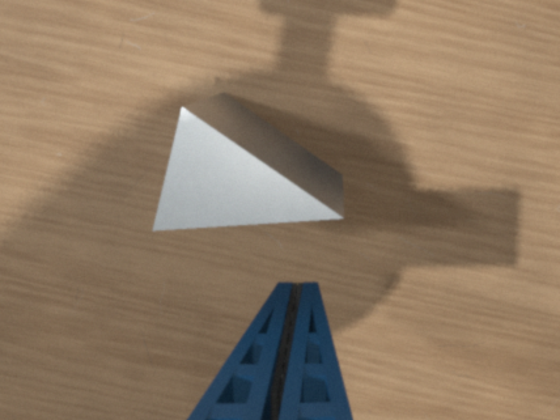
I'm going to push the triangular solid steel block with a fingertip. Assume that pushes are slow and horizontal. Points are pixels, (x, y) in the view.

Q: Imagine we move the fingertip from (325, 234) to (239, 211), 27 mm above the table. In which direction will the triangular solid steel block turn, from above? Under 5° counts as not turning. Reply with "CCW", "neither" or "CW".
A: neither
